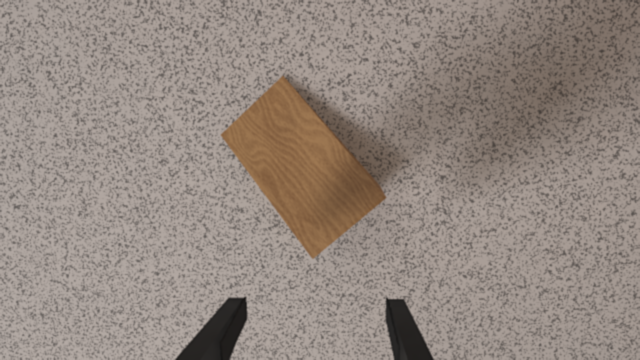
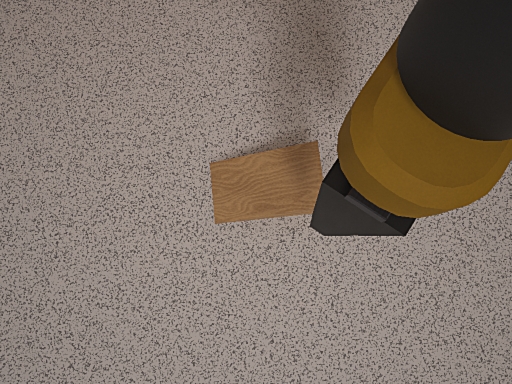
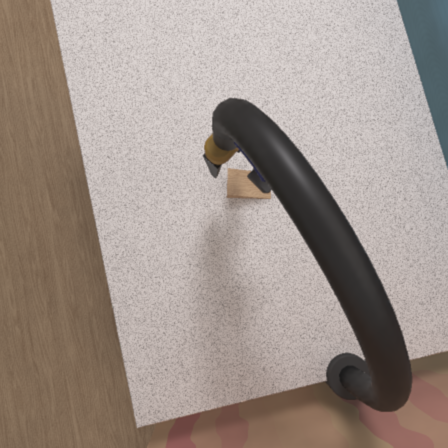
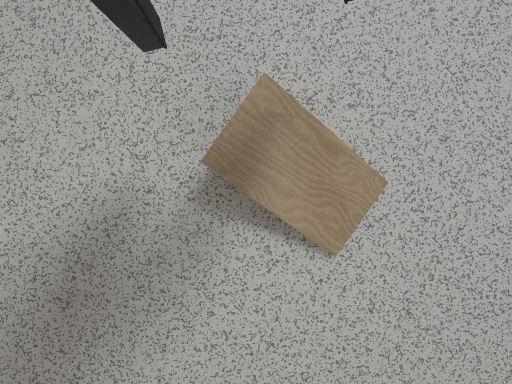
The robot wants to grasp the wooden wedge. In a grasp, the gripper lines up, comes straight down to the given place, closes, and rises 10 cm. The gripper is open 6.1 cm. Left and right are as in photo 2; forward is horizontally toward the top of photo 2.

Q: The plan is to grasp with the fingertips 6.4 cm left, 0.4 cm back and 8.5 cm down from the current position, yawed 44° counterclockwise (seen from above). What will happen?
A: A finger hits the wooden wedge on the way in.
